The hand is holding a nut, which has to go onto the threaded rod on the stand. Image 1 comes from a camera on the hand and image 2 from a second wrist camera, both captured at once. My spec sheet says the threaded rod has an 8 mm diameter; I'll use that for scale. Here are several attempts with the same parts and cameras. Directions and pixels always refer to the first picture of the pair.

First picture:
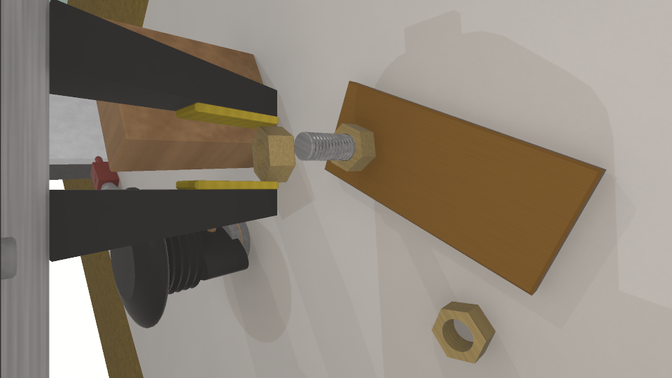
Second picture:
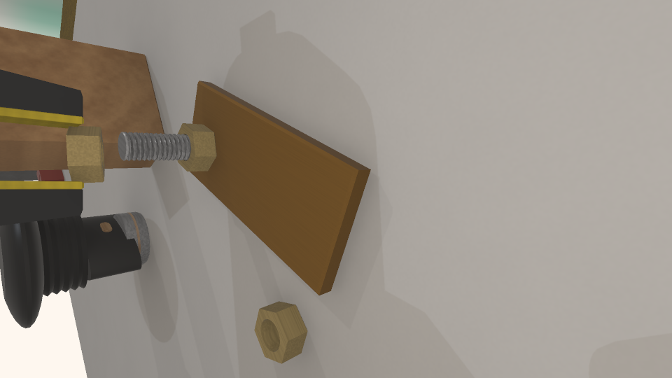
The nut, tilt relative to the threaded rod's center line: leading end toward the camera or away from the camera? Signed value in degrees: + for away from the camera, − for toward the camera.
-15

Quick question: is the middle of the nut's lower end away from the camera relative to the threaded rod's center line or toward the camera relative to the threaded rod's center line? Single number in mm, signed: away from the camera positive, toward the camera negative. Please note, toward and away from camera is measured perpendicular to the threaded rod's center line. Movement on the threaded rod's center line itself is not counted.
2.3

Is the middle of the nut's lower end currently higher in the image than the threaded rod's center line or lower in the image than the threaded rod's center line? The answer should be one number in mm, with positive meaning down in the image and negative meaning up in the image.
2.2
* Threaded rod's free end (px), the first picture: (302, 146)
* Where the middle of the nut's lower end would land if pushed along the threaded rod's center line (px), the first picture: (296, 154)
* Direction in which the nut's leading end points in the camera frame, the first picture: [0.86, -0.05, 0.52]

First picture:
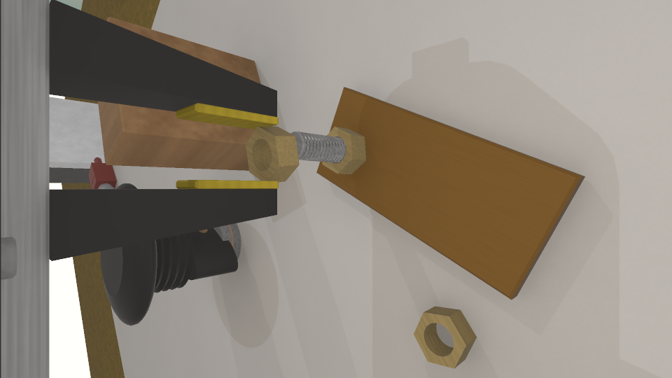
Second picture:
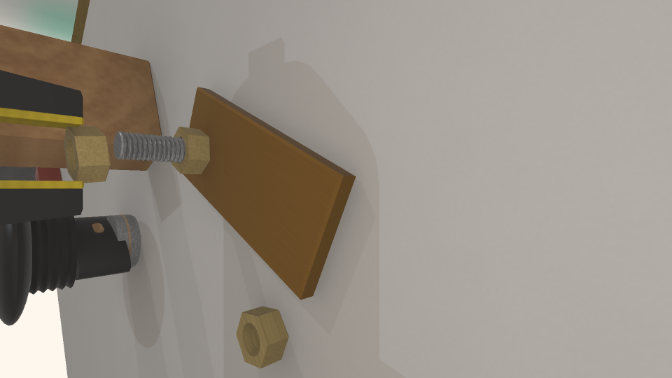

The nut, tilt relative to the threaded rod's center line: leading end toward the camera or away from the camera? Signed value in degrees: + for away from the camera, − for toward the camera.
2

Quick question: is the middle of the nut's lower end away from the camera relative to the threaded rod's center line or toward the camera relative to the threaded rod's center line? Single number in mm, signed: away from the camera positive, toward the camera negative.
0.1

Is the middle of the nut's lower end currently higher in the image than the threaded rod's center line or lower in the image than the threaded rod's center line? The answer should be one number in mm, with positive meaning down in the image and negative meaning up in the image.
2.6
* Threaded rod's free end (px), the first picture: (293, 145)
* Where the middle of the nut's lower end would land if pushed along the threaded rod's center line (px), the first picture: (292, 154)
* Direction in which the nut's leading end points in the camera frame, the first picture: [0.66, -0.11, 0.74]

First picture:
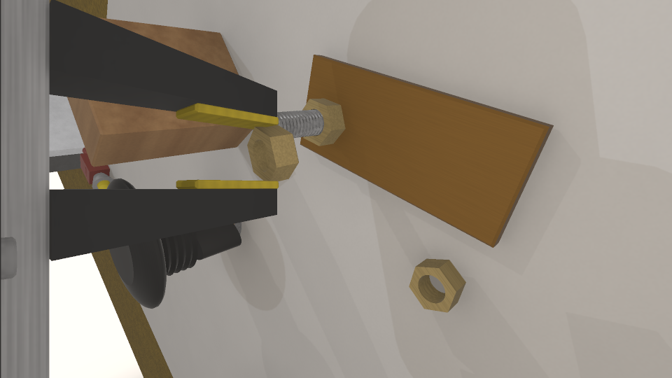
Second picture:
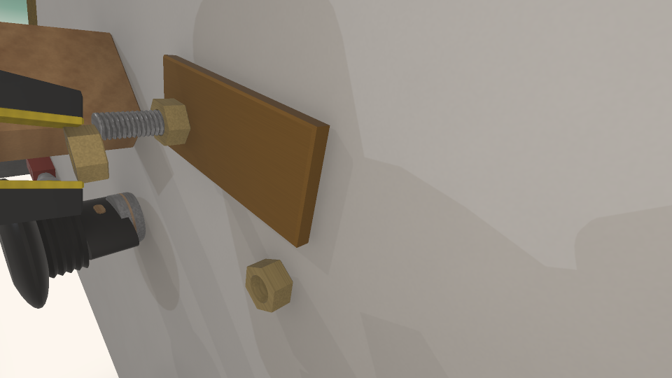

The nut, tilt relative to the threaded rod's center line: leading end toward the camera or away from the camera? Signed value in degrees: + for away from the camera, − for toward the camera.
-7

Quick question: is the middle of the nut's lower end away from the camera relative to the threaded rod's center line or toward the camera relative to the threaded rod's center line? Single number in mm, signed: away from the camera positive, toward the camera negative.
-5.5

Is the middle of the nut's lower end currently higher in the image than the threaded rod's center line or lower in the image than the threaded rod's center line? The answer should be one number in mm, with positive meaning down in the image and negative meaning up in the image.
7.0
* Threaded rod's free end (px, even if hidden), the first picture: (270, 126)
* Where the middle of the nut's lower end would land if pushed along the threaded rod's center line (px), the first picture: (287, 151)
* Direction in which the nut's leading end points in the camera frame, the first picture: [0.75, -0.22, 0.62]
